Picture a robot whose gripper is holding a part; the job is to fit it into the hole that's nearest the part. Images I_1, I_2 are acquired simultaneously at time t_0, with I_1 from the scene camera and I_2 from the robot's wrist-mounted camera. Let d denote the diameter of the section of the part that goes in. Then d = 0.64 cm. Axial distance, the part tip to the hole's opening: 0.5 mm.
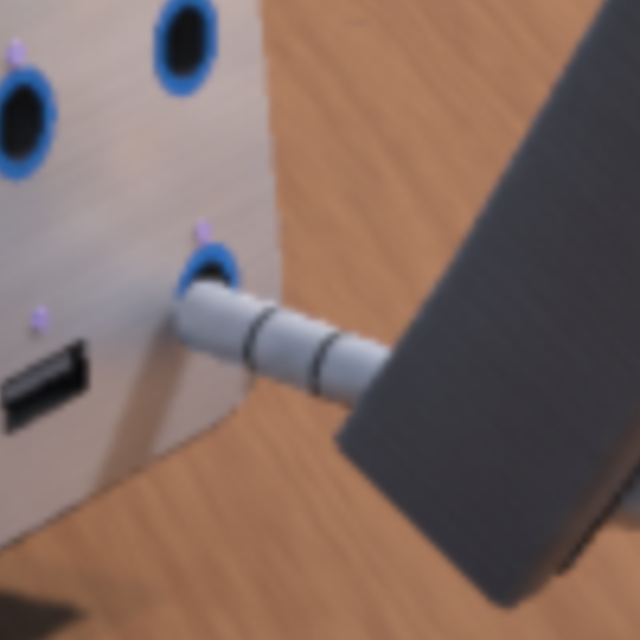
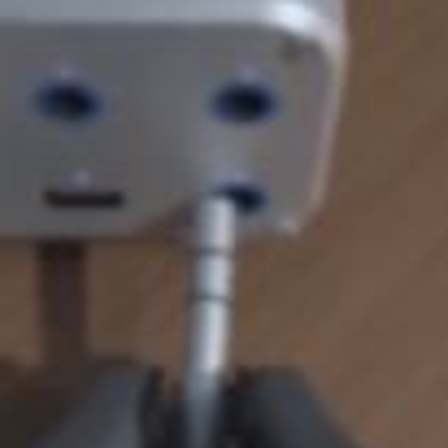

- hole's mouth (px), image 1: (207, 297)
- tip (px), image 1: (188, 311)
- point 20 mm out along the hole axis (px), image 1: (388, 327)
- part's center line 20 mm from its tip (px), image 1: (362, 376)
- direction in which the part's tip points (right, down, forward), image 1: [-0.80, -0.25, 0.55]
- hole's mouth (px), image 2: (238, 200)
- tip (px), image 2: (215, 202)
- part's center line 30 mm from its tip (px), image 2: (203, 384)
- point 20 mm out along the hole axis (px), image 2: (239, 312)
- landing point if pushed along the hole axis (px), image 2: (215, 200)
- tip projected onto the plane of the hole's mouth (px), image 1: (184, 310)
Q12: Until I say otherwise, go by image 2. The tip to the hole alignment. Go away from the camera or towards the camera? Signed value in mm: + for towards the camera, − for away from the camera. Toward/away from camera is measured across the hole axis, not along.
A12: -0.1
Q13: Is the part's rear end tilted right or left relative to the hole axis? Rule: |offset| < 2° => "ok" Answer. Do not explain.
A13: left
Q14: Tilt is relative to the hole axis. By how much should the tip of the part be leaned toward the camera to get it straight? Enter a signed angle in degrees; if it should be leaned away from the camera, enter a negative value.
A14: -9°
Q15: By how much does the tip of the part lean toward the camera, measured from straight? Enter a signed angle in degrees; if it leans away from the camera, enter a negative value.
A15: 9°
